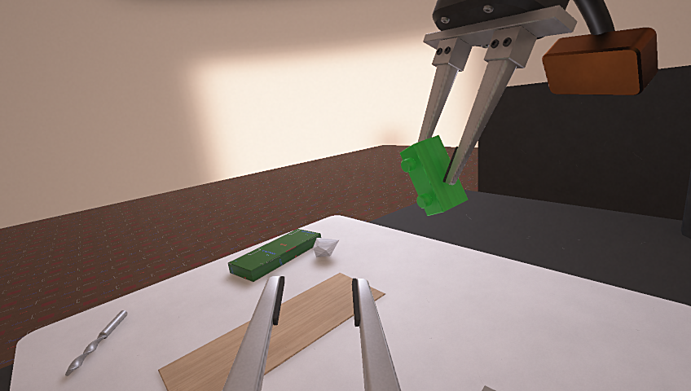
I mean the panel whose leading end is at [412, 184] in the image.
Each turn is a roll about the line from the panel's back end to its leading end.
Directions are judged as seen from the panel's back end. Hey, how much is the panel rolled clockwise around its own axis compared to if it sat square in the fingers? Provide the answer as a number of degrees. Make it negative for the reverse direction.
+29
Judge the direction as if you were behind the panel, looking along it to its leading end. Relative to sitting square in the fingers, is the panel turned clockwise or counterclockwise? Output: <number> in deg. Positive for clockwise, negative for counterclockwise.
+29
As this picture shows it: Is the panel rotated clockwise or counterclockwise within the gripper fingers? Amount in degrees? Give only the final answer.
29 degrees counterclockwise
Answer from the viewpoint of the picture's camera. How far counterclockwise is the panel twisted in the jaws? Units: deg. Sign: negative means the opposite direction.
+29
